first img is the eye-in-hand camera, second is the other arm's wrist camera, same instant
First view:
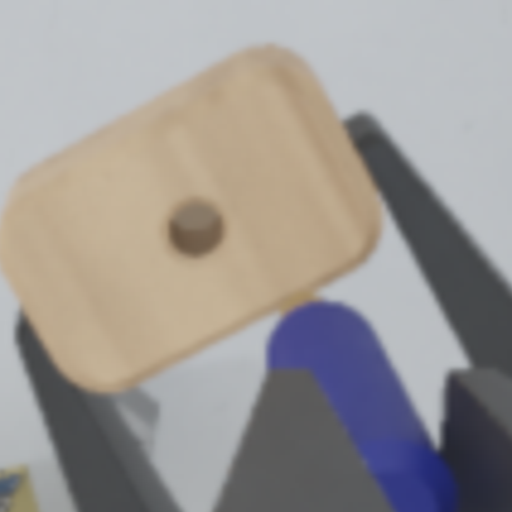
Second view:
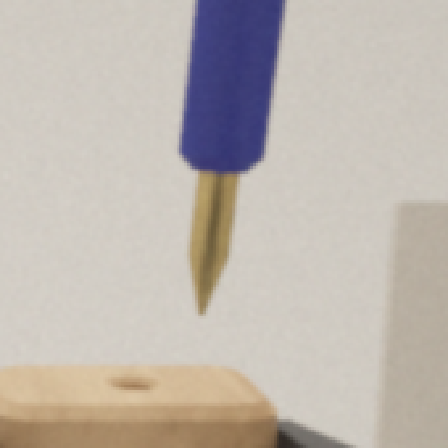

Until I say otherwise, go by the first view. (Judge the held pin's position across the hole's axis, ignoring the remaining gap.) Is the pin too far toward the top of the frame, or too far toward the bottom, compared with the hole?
Too far toward the bottom
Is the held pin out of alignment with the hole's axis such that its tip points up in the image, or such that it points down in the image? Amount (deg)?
0 deg
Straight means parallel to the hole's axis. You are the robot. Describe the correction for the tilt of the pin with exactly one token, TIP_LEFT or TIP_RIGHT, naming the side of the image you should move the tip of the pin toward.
TIP_RIGHT
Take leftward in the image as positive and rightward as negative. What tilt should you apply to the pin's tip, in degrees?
-3°
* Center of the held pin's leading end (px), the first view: (296, 296)
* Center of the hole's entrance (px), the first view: (196, 232)
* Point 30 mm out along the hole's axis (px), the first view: (201, 304)
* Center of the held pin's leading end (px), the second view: (200, 316)
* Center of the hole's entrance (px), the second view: (133, 382)
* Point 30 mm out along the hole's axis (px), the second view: (144, 179)
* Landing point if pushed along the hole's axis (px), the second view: (194, 398)
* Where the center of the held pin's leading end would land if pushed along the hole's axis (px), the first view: (290, 267)
